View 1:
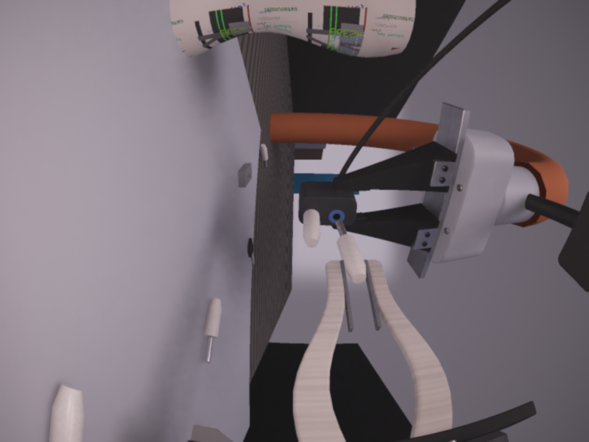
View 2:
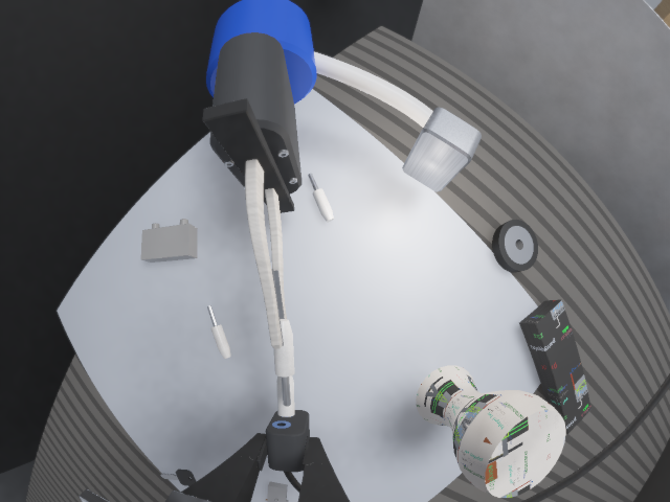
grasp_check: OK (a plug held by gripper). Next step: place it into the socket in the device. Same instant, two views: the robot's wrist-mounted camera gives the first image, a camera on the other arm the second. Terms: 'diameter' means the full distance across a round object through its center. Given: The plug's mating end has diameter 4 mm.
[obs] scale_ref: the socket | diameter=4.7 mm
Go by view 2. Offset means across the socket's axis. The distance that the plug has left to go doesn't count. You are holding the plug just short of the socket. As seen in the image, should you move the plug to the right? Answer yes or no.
No
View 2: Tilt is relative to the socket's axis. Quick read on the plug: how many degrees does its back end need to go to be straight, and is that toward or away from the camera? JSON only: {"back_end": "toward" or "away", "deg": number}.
{"back_end": "away", "deg": 6.5}
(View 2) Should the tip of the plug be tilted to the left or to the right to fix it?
The tip should be tilted to the left.
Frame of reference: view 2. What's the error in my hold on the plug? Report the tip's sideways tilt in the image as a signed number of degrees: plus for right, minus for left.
2.2°
